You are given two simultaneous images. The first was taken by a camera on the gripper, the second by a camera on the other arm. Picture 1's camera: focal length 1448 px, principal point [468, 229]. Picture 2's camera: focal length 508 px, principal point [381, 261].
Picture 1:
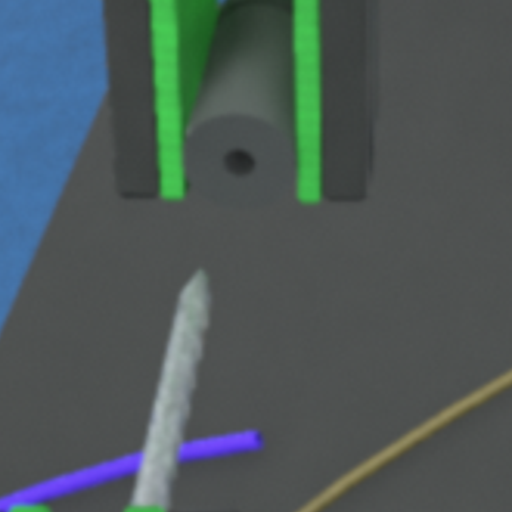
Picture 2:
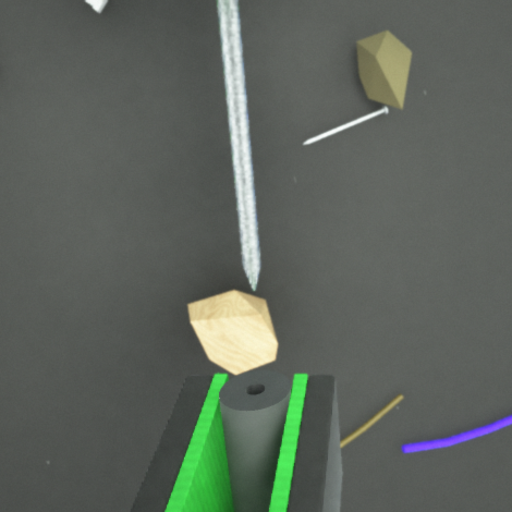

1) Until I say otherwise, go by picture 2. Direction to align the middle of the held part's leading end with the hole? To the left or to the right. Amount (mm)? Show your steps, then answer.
Leading end at [254, 290], hole at [255, 389]
Gap along the axis ≈ 13.7 mm
Pushed straight in, it lands at [263, 389]
Its miss has a component of 8.0 px to the right
Scale that way ≈ 8.14 px/mm
Offset = 8.0 / 8.14 = 1.0 mm
So: Left, 1.0 mm

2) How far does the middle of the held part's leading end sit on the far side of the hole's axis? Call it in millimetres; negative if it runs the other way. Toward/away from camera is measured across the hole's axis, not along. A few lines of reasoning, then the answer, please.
Picture 2: leading end at [254, 290], hole at [255, 389]
Picture 1: leading end at [201, 270], hole at [239, 163]
Let g be the gap along the axis, d the offset away from picture 2's camera, and s the offset to the right in picture 2
s ≈ 1.0 mm
In picture 2 it looks 11.3 mm out along the axis: 0.84 g + 0.55 d = 11.3
In picture 1 it looks -1.0 mm across the axis (right is positive): 0.48 d - 0.88 s = -1.0
Solving: g = 13.6 mm, d = -0.2 mm
So: -0.2
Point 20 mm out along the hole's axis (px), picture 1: [204, 329]
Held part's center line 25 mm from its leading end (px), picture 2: [233, 62]
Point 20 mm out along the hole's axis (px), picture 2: [240, 239]
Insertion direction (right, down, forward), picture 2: [0.00, 0.94, 0.34]
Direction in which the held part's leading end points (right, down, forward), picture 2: [0.00, 0.94, 0.34]
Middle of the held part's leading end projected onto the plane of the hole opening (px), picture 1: [225, 162]
